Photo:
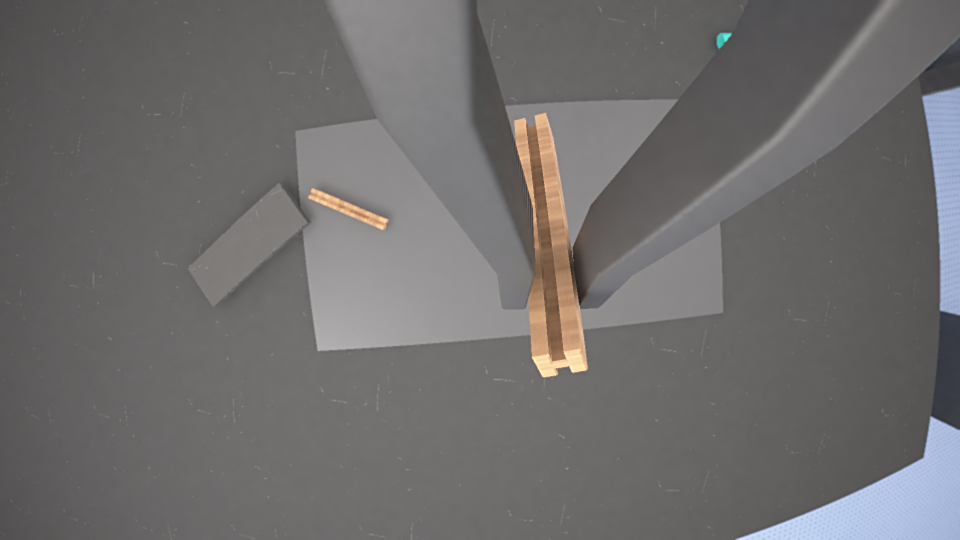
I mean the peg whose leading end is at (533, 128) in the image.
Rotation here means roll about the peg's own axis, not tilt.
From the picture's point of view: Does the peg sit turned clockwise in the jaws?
no
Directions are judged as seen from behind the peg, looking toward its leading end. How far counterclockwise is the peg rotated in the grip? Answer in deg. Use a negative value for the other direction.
19
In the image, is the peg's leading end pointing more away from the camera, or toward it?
away
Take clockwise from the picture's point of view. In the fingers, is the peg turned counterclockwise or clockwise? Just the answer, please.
counterclockwise
